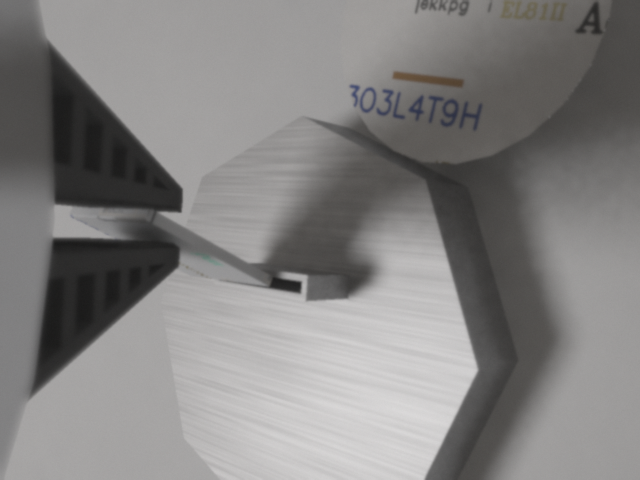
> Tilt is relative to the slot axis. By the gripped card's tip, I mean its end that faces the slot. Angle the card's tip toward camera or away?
toward

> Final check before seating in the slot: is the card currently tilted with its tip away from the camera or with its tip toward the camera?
It is tilted with its tip 3.6° away from the camera.

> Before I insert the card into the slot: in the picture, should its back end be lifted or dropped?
Dropped

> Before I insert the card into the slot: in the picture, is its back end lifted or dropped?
Lifted

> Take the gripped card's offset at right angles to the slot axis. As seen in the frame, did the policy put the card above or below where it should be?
Above

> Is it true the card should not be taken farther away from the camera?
Yes

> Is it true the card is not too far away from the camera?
No

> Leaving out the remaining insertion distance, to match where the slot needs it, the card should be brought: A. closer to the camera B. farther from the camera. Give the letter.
A
